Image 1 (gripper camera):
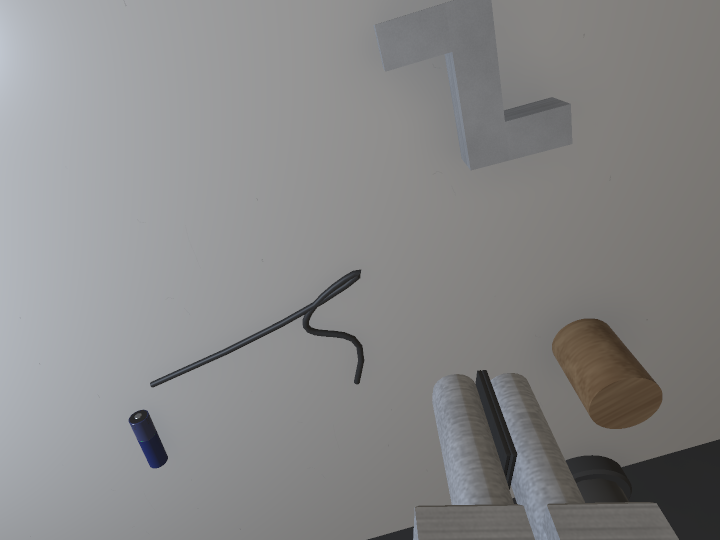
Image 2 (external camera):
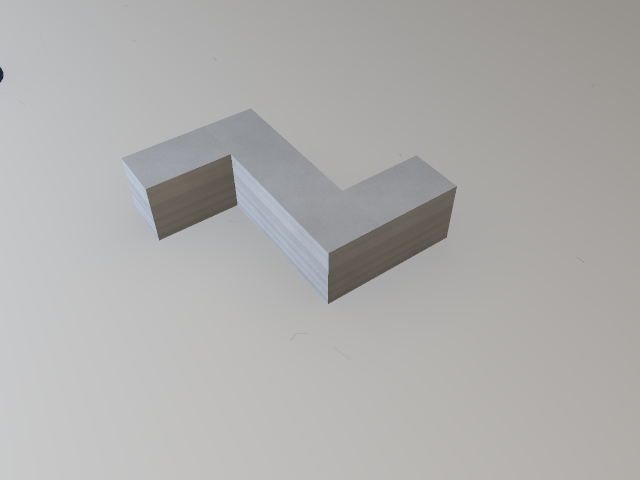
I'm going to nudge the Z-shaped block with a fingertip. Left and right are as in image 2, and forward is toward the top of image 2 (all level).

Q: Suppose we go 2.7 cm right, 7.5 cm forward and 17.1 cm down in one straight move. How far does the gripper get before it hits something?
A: All the way
